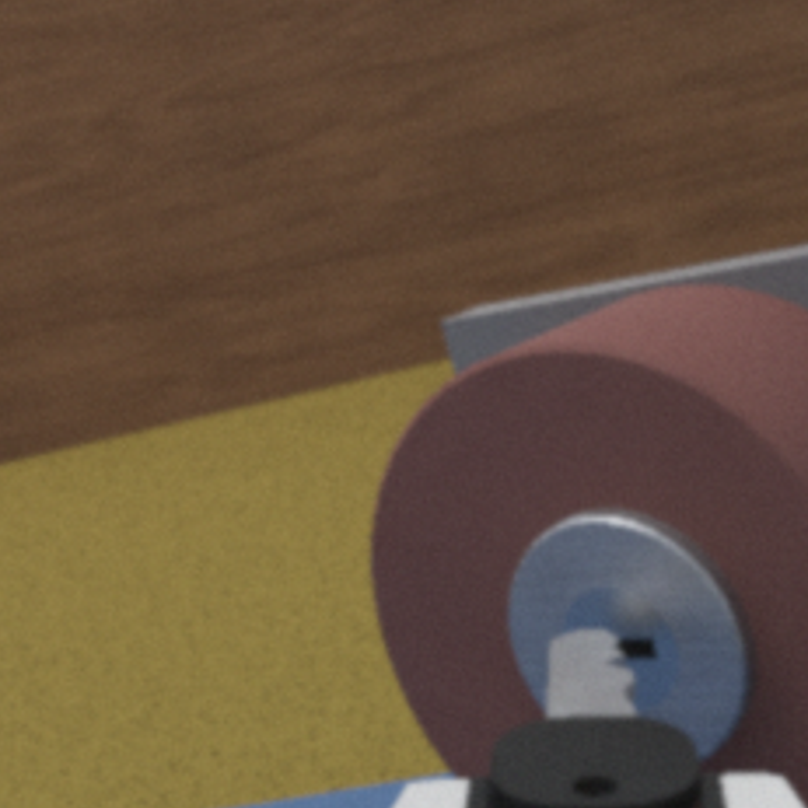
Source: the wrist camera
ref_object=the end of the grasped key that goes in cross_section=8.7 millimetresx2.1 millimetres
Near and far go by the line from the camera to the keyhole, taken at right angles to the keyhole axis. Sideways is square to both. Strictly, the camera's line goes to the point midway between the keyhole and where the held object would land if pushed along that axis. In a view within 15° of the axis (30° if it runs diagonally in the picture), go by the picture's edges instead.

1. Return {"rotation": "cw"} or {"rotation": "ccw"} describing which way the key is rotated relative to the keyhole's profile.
{"rotation": "cw"}
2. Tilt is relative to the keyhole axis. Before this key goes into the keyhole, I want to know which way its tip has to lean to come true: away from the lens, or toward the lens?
Toward the lens
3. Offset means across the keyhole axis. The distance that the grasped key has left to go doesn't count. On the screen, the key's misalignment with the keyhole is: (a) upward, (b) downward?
(a) upward
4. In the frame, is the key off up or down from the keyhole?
up
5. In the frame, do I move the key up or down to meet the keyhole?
down
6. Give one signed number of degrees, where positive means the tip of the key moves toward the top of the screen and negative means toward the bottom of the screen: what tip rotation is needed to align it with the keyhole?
-18
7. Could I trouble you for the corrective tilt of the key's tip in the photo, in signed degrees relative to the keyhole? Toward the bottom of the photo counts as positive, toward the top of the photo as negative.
+18°
